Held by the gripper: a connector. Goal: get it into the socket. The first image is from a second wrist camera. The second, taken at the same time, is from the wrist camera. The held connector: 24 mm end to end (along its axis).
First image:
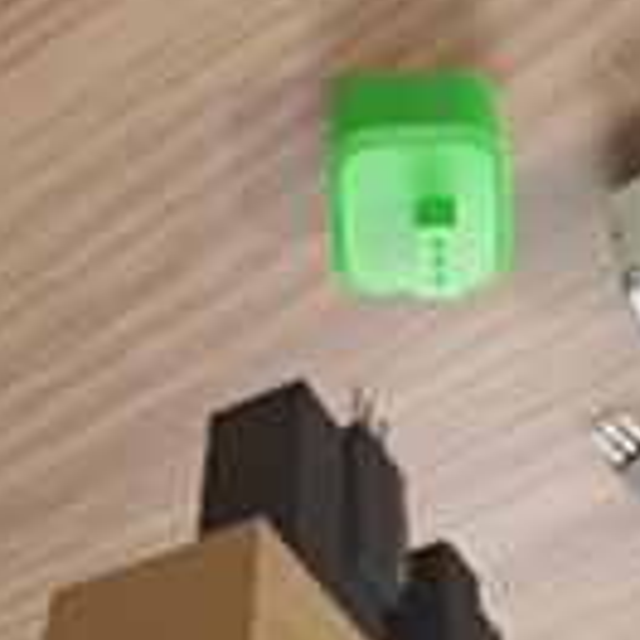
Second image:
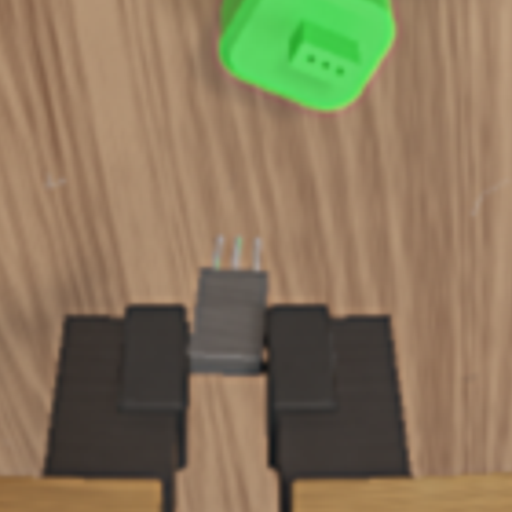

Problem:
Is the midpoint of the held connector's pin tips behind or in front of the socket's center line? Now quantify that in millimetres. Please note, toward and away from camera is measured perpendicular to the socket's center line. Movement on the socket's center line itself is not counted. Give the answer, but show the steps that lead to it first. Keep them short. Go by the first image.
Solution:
The first image: leading end at (369, 403), socket at (438, 262)
The second image: leading end at (238, 239), socket at (324, 65)
Let g be the gap along the axis, d the offset away from the first image's camera, and s the offset to the right in the first image
s ≈ -7.9 mm
In the first image it looks 13.7 mm out along the axis: 0.58 g + 0.81 d + 0.03 s = 13.7
In the second image it looks -12.9 mm across the axis (right is positive): 0.85 d + 0.53 s = -12.9
Solving: g = 38.3 mm, d = -10.3 mm
Answer: in front, 10.3 mm
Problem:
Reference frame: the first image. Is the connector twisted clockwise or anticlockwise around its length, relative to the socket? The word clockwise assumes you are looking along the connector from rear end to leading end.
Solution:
anticlockwise
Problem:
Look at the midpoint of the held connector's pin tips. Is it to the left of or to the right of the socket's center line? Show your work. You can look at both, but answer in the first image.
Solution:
Leading end at (369, 403), socket at (438, 262)
Gap along the axis ≈ 38.4 mm
Pushed straight in, it lands at (369, 194)
Its miss has a component of 66.5 px to the left
Scale that way ≈ 8.4 px/mm
Offset = 66.5 / 8.4 = 7.9 mm
Answer: left
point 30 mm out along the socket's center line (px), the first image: (447, 423)
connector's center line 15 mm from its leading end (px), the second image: (230, 316)
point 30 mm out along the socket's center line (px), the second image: (333, 185)
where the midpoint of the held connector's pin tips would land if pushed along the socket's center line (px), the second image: (242, 78)
